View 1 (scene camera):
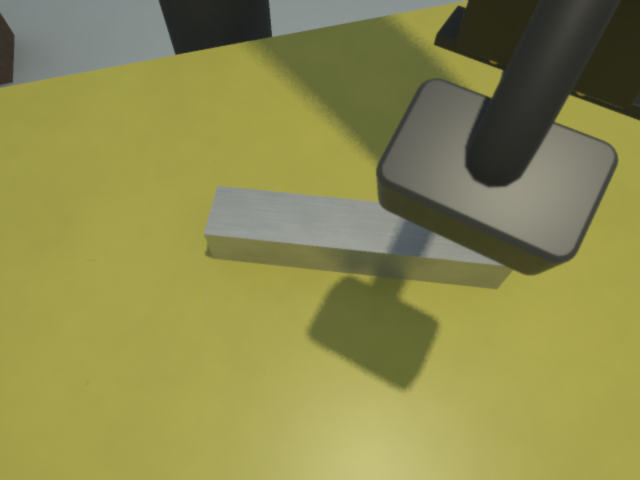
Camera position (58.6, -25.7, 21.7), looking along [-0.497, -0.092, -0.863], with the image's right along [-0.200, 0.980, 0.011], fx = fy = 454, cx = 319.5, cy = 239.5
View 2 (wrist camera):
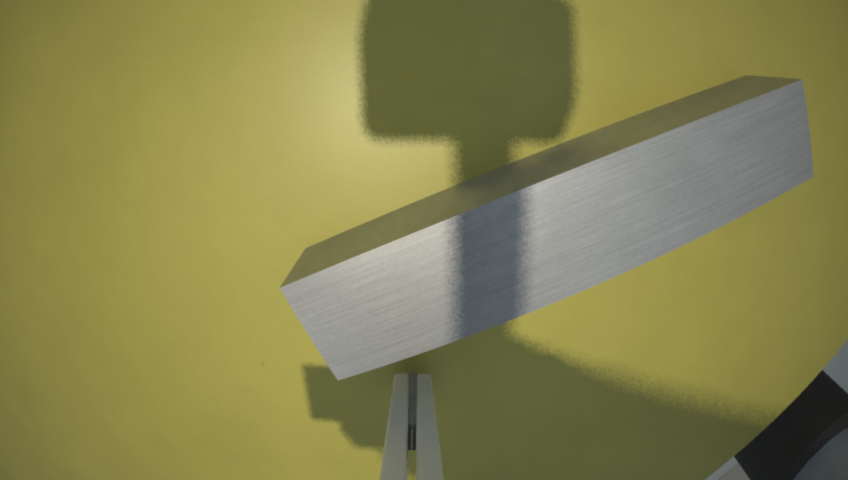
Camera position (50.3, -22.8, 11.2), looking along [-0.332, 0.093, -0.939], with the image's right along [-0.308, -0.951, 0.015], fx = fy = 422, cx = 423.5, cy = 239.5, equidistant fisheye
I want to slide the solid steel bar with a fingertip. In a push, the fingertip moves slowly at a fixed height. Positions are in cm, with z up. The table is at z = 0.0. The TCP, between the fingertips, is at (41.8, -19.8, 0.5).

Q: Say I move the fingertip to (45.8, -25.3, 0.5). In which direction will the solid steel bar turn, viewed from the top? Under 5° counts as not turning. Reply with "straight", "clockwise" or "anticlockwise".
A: clockwise

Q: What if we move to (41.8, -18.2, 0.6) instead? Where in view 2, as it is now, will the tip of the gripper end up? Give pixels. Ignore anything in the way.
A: (367, 397)

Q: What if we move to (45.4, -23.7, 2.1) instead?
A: (517, 278)
